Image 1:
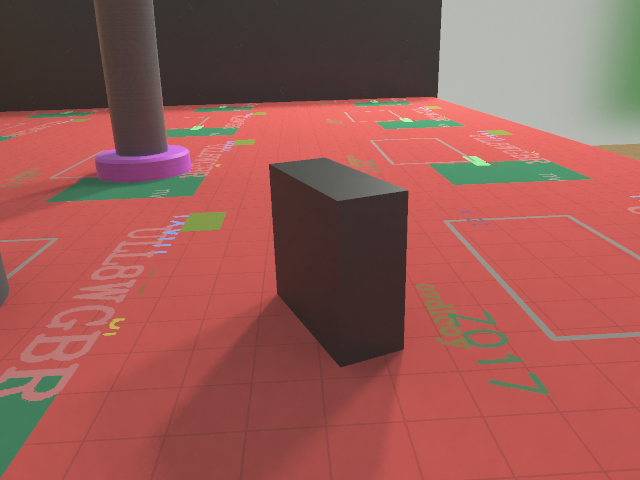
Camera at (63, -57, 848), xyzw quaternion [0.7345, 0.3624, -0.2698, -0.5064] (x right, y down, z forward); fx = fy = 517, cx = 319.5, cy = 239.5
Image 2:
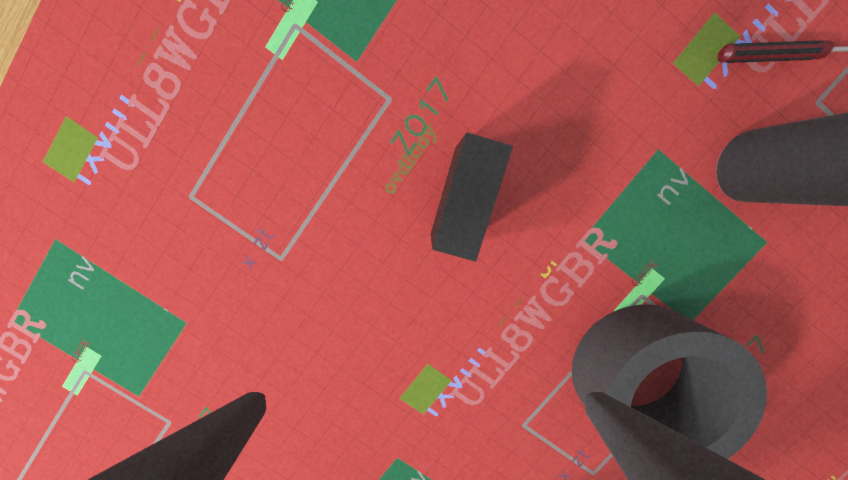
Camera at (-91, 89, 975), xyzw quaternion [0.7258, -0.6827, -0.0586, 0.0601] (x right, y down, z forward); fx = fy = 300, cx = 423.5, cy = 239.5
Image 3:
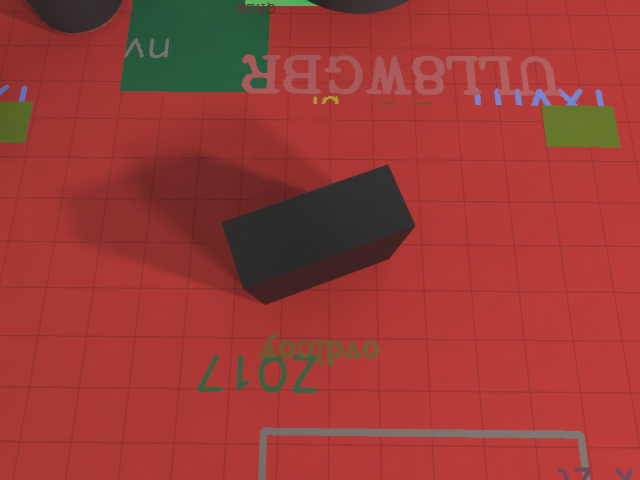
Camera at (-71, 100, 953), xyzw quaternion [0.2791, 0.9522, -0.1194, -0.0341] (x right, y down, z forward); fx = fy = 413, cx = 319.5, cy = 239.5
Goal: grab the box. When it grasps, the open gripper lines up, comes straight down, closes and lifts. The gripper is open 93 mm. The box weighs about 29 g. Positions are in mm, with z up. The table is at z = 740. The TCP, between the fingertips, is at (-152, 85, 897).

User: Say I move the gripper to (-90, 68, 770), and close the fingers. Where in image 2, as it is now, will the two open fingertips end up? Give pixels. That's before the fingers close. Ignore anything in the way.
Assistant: (387, 191) and (525, 190)

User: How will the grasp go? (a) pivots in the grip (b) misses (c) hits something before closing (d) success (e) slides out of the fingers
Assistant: d
